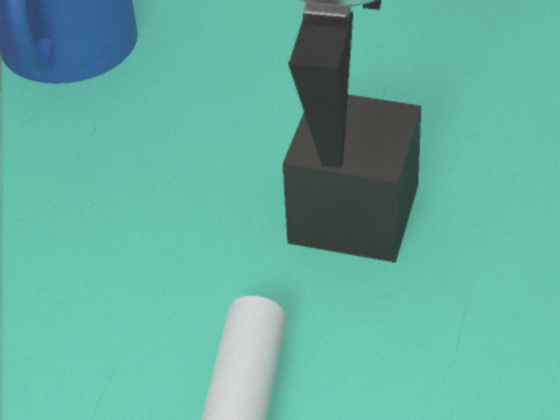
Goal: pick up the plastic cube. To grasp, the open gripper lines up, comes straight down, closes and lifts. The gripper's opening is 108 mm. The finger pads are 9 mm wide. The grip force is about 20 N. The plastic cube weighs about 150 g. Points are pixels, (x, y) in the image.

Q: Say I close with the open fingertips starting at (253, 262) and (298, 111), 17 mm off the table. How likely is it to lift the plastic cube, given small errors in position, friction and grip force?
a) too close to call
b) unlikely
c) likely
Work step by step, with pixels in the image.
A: Way in: clear.
Between the pads: nothing. They close 5 mm to the side of it.
Answer: b
